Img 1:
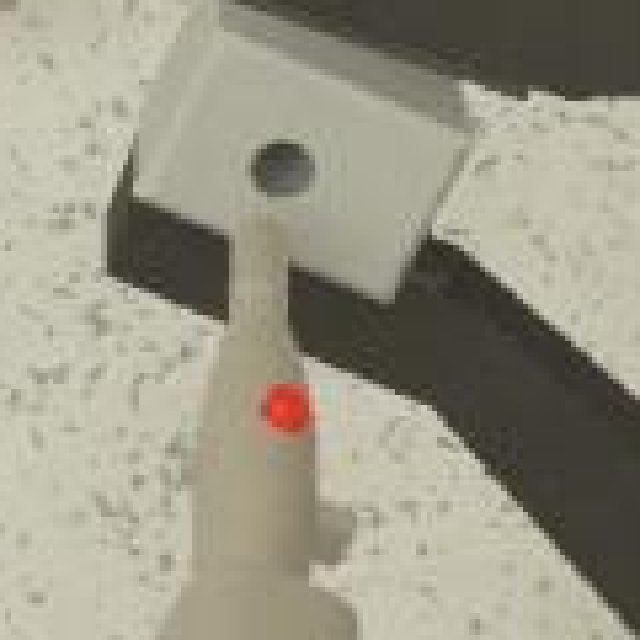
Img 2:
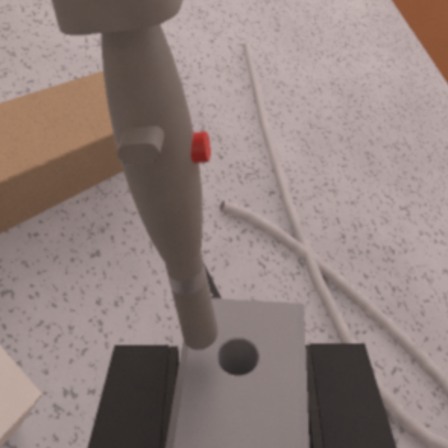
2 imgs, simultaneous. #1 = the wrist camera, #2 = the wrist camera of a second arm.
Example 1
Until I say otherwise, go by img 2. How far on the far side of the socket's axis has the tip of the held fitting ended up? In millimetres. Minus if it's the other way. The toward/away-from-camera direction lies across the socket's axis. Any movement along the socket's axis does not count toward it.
0

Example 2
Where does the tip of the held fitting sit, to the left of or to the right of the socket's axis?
Left

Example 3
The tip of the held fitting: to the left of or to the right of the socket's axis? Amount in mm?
4 mm left

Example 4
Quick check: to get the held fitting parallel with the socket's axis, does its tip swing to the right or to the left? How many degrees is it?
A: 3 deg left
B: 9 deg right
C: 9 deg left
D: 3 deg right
C

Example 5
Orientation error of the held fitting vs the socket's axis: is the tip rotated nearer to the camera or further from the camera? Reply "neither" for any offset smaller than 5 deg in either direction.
neither
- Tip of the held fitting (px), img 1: (260, 237)
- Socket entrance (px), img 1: (282, 171)
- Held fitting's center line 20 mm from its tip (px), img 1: (256, 439)
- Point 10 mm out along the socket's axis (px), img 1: (288, 237)
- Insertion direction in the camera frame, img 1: [-0.02, -0.31, 0.95]
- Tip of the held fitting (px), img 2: (201, 334)
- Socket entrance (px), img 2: (237, 356)
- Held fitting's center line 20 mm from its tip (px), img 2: (162, 168)
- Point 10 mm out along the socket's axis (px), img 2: (238, 275)
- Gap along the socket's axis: 3 mm
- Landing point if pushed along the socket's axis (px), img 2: (201, 355)
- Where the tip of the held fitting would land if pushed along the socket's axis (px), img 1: (260, 220)

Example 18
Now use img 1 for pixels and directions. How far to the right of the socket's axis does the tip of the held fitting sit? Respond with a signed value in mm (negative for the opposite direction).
-2

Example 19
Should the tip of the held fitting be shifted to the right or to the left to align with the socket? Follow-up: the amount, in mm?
2 mm right
